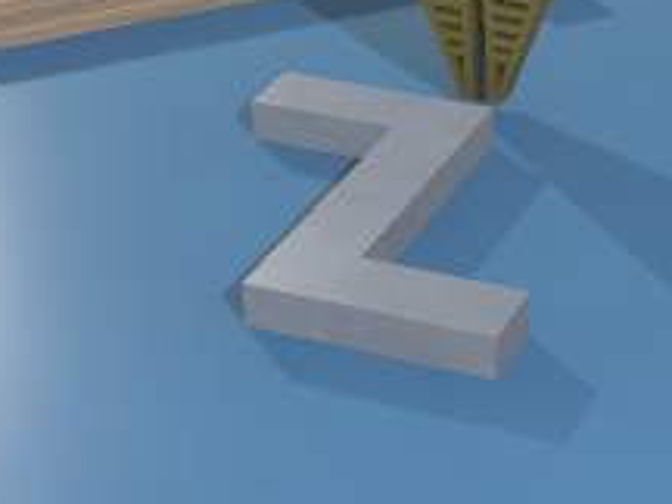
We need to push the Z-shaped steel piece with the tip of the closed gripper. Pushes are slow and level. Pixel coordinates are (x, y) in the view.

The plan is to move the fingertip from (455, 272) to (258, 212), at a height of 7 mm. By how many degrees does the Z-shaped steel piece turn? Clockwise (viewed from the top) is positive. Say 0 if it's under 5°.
33
